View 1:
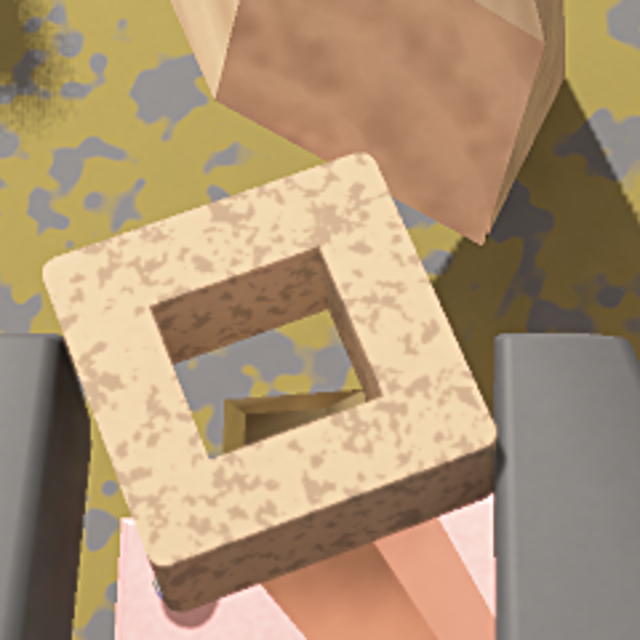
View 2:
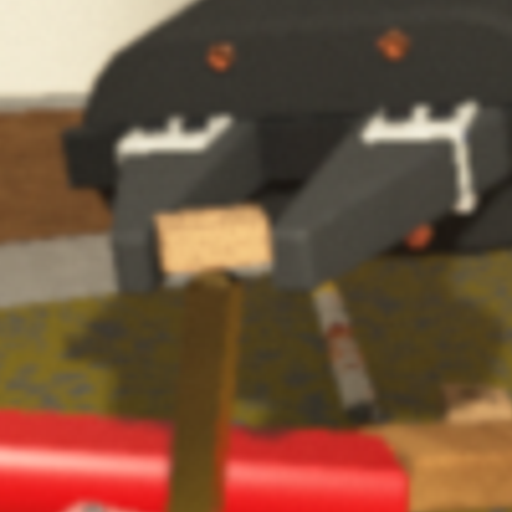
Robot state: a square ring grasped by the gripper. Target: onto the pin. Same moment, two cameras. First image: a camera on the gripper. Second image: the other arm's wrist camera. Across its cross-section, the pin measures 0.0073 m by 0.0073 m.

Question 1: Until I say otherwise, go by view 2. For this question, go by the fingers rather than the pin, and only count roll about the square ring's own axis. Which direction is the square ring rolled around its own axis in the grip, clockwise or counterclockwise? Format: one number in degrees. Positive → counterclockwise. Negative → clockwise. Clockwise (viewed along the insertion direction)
22.2
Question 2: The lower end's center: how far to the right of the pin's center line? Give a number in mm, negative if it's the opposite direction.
-0.5
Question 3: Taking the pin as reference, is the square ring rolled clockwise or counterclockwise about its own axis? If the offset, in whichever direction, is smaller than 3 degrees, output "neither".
Counterclockwise
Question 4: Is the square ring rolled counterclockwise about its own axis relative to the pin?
Yes
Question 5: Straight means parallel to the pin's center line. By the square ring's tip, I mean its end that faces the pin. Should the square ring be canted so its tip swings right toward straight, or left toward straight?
Left
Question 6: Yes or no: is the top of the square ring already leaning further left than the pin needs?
yes
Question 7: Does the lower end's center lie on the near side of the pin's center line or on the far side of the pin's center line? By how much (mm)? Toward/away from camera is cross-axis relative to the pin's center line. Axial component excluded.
1.2 mm to the near side
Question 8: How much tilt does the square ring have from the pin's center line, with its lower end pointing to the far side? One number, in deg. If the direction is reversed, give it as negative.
-0.8
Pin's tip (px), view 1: [284, 450]
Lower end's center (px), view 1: [277, 409]
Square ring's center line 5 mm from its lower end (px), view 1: [268, 363]
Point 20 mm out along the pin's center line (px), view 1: [158, 267]
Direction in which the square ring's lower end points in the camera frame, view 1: [0.00, 0.39, 0.92]
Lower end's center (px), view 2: [214, 258]
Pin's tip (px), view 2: [216, 269]
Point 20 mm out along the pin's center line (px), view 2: [227, 145]
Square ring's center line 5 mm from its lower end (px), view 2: [211, 227]
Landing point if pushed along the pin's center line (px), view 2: [213, 270]
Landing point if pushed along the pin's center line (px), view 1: [287, 425]
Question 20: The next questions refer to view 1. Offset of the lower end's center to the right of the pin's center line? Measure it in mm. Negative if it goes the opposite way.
0.1
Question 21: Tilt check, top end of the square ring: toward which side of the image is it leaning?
Right
